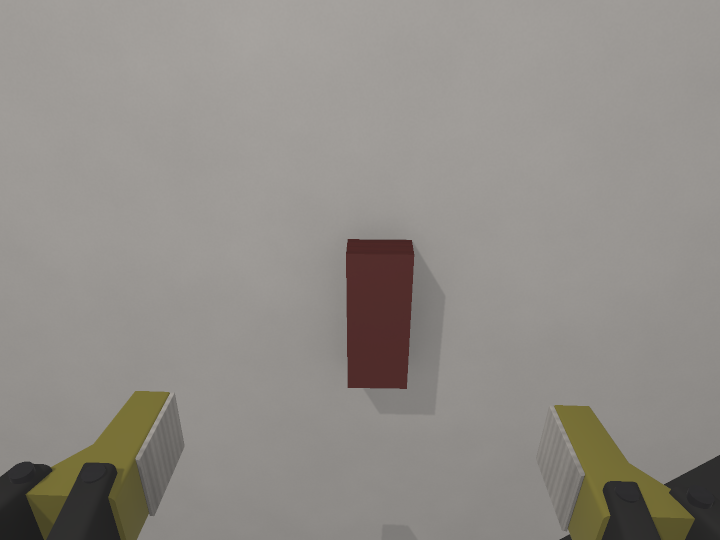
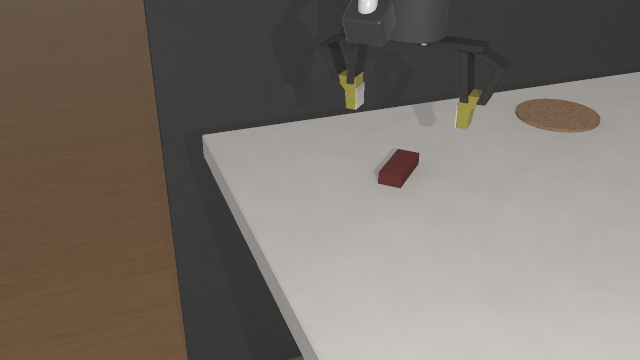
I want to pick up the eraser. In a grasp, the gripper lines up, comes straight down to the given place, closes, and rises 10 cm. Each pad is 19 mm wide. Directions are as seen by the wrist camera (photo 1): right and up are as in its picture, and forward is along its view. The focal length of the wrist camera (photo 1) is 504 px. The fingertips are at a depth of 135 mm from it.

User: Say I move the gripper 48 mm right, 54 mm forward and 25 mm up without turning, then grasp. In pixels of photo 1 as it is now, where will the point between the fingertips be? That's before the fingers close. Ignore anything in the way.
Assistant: (487, 314)

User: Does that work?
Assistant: No.

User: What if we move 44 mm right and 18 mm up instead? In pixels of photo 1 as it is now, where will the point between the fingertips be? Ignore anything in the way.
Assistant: (524, 358)

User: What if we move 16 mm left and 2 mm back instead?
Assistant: (299, 428)

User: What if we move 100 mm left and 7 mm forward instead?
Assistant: (5, 418)
